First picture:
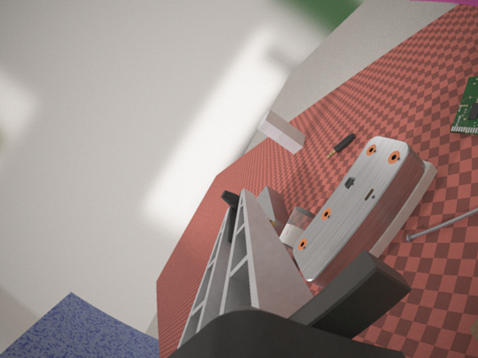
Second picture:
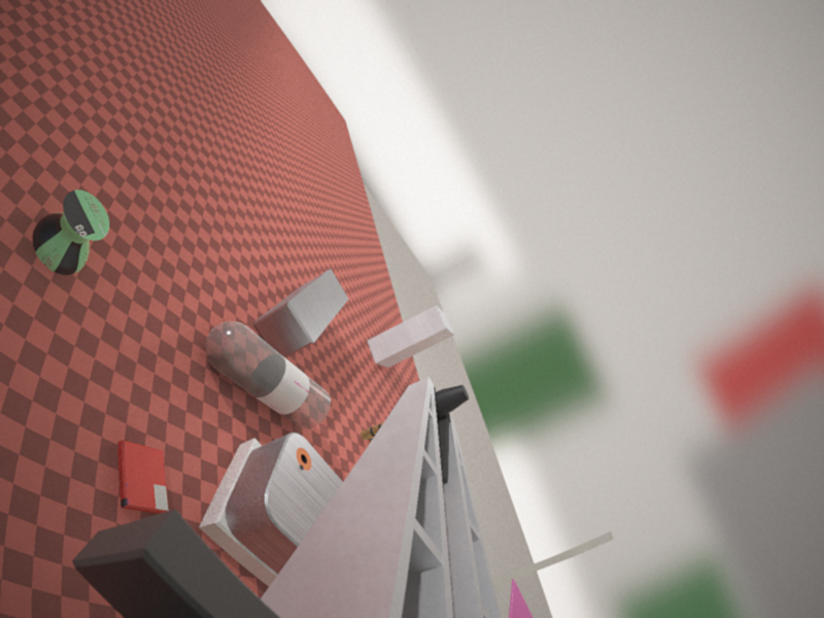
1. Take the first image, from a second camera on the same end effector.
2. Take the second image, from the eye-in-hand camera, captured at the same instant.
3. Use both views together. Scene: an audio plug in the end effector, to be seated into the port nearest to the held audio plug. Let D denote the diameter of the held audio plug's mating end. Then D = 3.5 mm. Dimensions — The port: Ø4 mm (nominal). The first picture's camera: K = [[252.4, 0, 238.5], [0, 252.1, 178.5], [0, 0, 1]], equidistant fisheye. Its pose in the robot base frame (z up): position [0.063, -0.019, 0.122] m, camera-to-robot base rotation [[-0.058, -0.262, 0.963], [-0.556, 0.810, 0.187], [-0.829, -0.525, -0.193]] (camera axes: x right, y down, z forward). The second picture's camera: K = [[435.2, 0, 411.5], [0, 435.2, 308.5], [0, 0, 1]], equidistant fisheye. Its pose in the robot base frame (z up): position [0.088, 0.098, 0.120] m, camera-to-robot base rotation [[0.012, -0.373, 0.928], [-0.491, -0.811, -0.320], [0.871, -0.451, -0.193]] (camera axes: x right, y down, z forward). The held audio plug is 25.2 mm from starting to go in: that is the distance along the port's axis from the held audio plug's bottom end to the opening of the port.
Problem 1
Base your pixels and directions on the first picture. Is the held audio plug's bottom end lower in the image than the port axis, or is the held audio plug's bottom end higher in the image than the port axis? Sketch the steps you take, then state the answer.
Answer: Tip at x=274, y=225, port at x=302, y=244
Gap along the axis ≈ 25.2 mm
Pushed straight in, it lands at x=303, y=241
Its miss has a component of 2.5 px toward the top of the picture
Scale that way ≈ 1.45 px/mm
Offset = 2.5 / 1.45 = 1.7 mm
Final answer: Higher
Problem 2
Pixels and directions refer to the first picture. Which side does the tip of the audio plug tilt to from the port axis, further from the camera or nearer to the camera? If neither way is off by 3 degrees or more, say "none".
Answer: none
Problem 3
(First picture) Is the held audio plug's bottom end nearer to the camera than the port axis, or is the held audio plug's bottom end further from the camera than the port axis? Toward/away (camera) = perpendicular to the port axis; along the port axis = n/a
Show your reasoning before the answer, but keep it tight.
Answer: The first picture: tip at x=274, y=225, port at x=302, y=244
The second picture: tip at x=362, y=436, port at x=303, y=459
Let g be the gap along the axis, d the offset away from the first picture's camera, and s the offset downward in the first picture
s ≈ -1.7 mm
In the first picture it looks 22.1 mm out along the axis: 0.86 g + 0.52 d = 22.1
In the second picture it looks 0.4 mm across the axis (down is positive): -0.74 d - 0.67 s = 0.4
Solving: g = 25.1 mm, d = 1.0 mm
Final answer: Further
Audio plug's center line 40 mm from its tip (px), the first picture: x=223, y=194
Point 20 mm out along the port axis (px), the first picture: x=280, y=231
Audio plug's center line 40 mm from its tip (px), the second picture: x=464, y=392
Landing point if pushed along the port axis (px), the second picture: x=306, y=458
